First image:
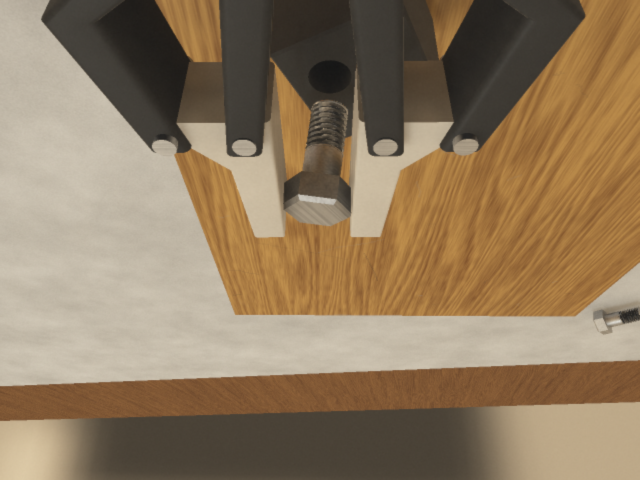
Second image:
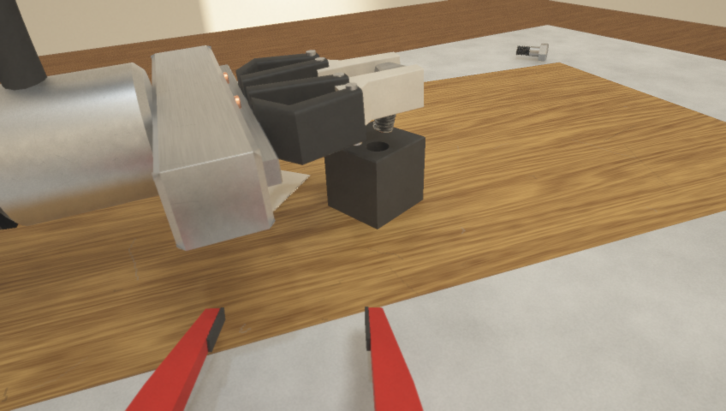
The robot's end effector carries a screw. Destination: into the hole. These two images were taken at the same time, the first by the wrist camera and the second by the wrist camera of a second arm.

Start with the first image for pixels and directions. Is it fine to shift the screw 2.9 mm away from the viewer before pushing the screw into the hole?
Not yet. That move goes the wrong way. Swing the screw's back end 6.9 deg to the right and 9.2 deg toward the viewer, pivoting on its tip. Shift the screw 2.9 mm toward the viewer. Then slide it straight in.
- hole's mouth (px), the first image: (329, 77)
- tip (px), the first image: (330, 109)
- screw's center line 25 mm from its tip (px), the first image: (318, 195)
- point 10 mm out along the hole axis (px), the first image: (330, 105)
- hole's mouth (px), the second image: (377, 146)
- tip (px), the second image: (382, 128)
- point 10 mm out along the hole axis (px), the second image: (377, 127)
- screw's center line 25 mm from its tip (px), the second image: (393, 78)
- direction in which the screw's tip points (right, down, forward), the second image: [-0.16, 0.81, 0.56]
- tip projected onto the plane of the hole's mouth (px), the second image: (382, 145)
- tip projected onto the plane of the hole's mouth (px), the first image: (329, 85)

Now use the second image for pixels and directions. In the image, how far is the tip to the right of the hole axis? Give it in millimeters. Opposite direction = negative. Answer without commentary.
2.7

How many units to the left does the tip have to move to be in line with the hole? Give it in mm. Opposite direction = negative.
2.7
